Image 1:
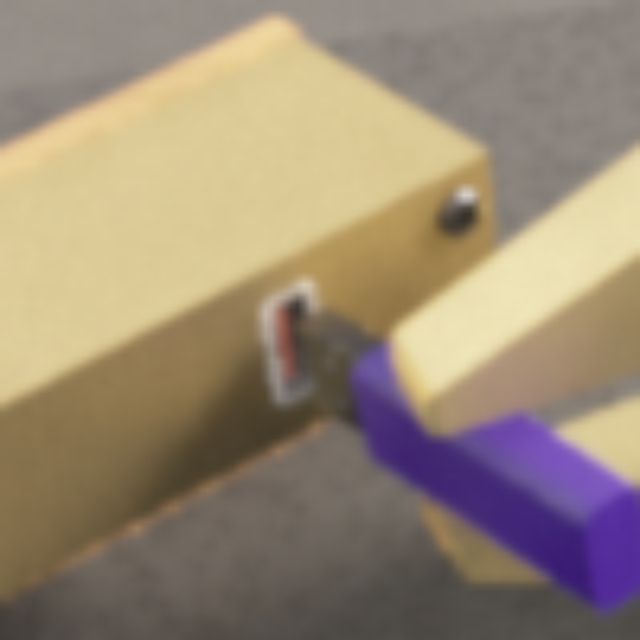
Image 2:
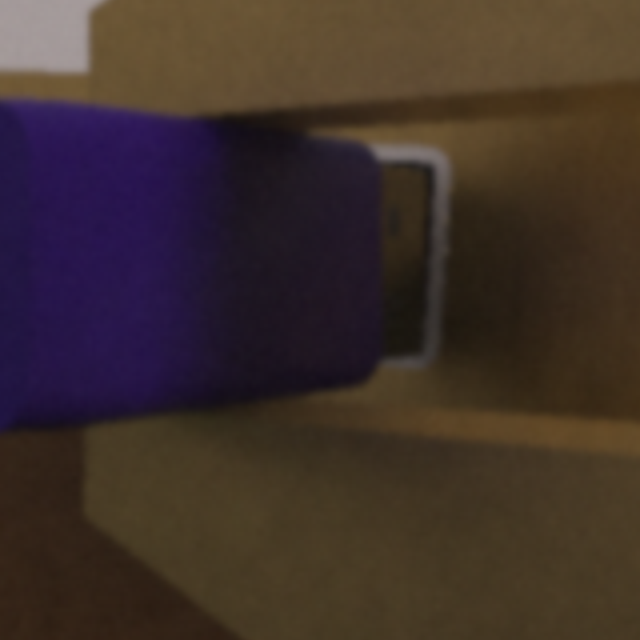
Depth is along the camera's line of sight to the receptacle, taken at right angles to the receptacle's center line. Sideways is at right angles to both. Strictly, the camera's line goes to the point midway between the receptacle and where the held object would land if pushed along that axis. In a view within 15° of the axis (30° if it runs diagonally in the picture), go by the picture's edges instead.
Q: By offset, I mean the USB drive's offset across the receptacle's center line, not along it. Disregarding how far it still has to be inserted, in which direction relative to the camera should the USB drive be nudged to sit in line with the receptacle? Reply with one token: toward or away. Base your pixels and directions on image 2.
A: away
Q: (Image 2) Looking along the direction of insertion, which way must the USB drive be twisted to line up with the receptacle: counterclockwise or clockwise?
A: clockwise
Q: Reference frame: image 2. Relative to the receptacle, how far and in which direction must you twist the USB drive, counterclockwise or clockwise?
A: Twist it 3.8° clockwise.
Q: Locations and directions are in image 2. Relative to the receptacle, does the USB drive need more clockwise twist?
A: Yes.
